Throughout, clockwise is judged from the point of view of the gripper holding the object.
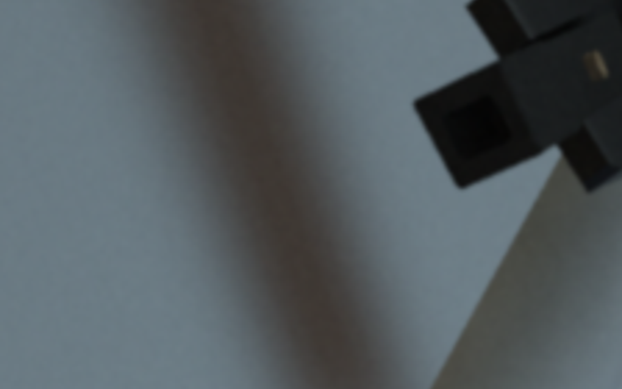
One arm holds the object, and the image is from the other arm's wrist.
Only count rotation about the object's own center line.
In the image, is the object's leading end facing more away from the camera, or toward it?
Toward
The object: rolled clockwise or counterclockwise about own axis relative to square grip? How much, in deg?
10.0 degrees counterclockwise
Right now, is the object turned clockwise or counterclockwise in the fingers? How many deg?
10.0 degrees counterclockwise
